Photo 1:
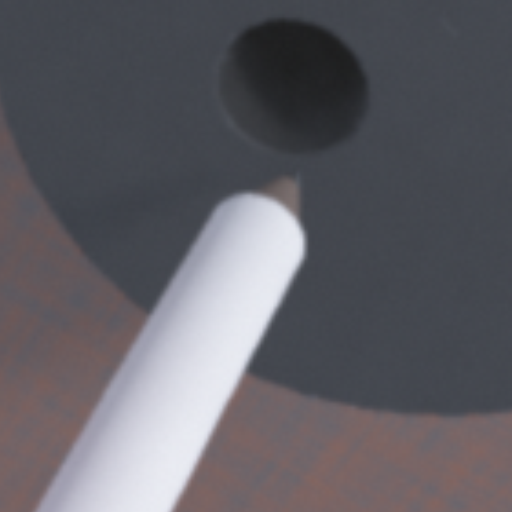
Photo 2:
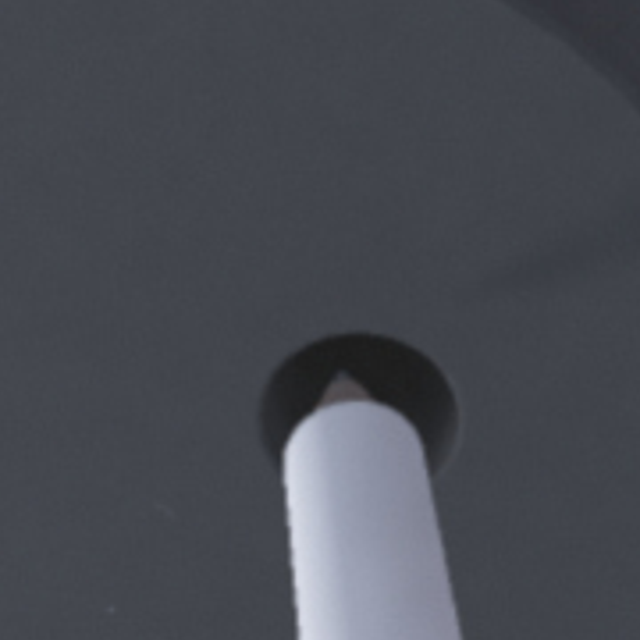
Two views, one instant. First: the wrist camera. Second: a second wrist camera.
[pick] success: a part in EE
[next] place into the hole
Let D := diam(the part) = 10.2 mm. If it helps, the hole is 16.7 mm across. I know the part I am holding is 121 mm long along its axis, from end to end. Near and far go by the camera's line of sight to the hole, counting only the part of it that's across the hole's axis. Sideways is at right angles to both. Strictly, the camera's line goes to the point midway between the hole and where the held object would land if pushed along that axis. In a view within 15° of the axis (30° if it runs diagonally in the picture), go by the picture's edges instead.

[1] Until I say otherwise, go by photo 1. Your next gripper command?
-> Swing the part's tail end 6° right, pivoting on its leading end. Move the part 3.4 mm left and 6.6 mm closer to the camera. Then guide it straight in.
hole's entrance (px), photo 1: (291, 89)
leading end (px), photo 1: (293, 173)
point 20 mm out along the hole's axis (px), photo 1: (254, 186)
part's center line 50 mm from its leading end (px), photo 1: (131, 461)
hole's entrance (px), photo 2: (360, 422)
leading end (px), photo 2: (341, 377)
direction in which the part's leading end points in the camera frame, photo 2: [-0.11, -0.52, 0.85]
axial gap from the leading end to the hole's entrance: 5.5 mm
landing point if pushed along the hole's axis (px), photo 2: (345, 345)
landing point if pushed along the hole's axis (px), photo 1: (302, 148)
